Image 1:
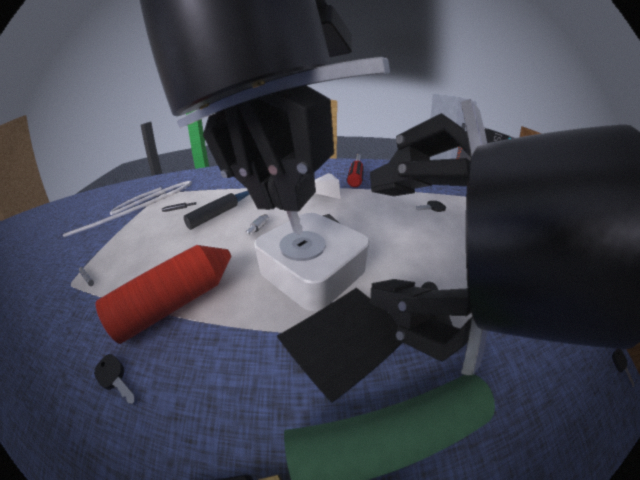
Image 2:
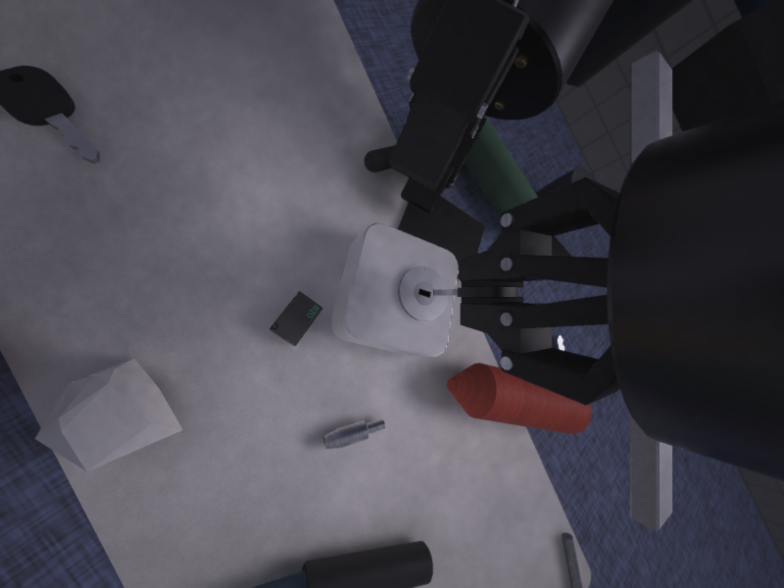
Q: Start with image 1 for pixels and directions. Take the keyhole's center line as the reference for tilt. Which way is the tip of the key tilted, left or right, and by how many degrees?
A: Right, 12 degrees
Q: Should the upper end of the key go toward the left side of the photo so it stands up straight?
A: No
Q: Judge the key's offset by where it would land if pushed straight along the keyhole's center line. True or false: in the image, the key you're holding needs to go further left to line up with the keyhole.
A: False
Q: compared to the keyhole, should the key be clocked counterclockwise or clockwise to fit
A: clockwise
